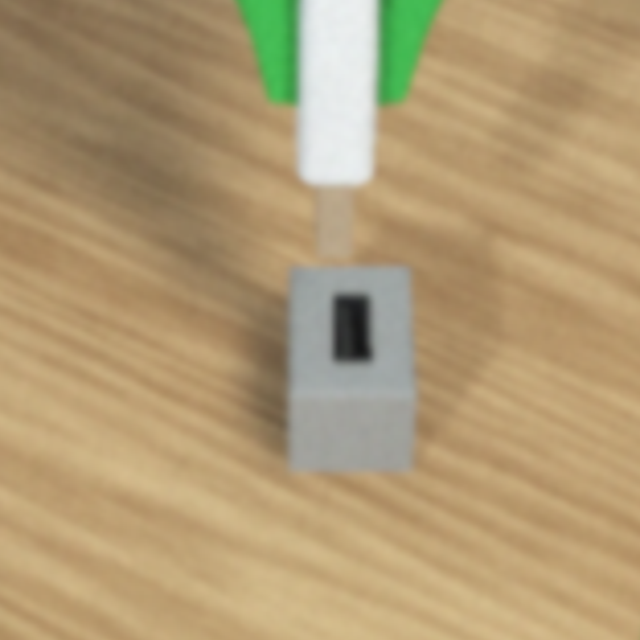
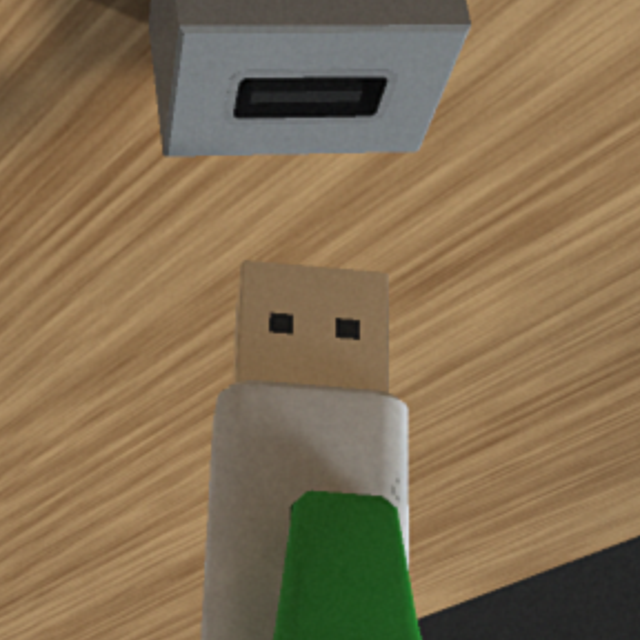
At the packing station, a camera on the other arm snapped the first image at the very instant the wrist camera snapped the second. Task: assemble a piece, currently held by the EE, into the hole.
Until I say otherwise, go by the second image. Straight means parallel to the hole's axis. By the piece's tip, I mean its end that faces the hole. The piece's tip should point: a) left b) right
a
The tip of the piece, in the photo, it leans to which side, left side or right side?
right
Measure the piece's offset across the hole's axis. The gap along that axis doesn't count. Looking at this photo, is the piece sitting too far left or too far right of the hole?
It's sitting too far left.
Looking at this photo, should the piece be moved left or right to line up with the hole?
It should be moved right.
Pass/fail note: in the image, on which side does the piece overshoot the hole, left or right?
Left
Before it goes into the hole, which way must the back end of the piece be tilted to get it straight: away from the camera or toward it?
The back end must be tilted 2° away from the camera.
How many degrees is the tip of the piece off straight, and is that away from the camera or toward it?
2°, away from the camera
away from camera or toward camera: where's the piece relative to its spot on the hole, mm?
away from camera, 2 mm
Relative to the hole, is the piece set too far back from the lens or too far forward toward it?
Too far back from the lens, 2 mm.
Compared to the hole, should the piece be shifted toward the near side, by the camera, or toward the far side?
Toward the near side, 2 mm.
